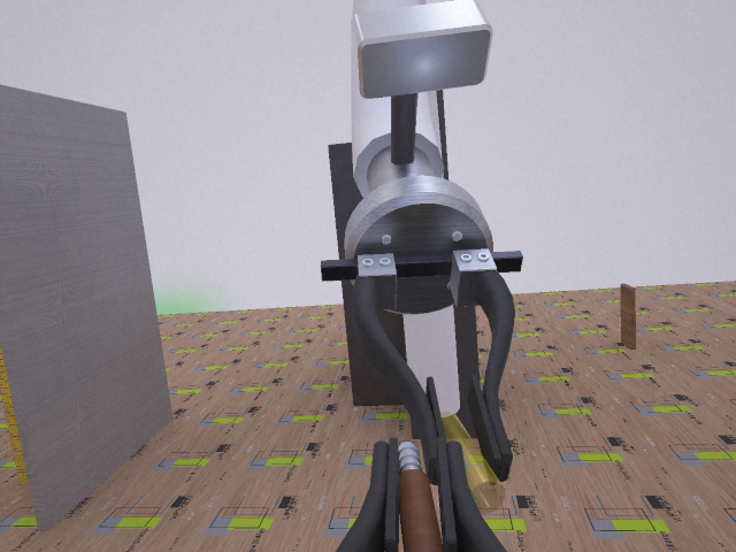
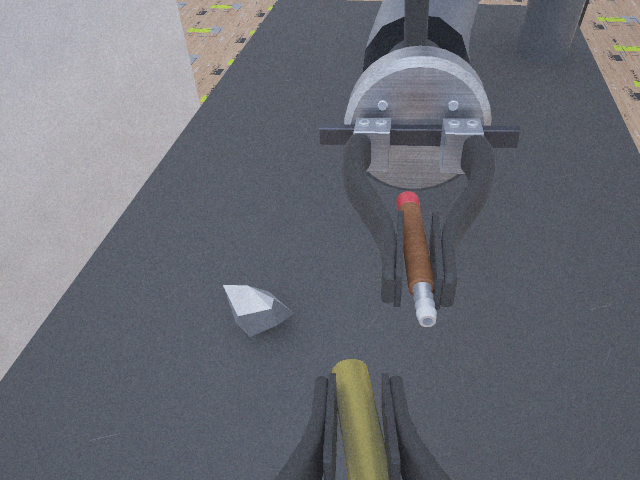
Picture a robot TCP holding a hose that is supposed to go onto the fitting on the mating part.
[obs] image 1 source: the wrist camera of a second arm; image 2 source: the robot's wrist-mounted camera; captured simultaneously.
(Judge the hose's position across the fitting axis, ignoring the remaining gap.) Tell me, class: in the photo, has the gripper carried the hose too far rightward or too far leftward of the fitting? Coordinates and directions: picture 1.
It has carried it too far rightward.
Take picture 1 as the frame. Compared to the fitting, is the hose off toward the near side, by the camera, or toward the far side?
Toward the far side, 25.2 mm.
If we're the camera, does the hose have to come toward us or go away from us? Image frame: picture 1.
toward us
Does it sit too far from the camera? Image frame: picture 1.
Yes.
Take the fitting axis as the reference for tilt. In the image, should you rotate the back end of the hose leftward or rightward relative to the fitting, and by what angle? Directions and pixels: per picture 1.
Rightward, 9°
